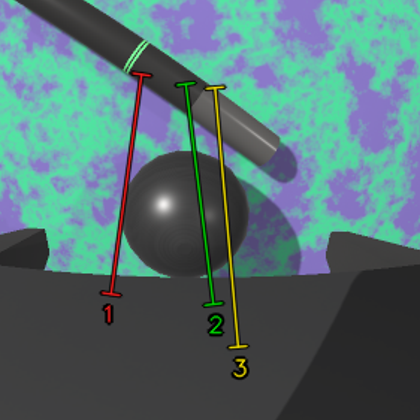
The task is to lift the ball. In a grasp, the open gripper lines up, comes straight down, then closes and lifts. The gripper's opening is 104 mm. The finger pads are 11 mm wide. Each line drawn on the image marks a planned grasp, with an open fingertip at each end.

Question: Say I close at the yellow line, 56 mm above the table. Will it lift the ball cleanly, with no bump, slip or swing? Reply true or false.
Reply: false
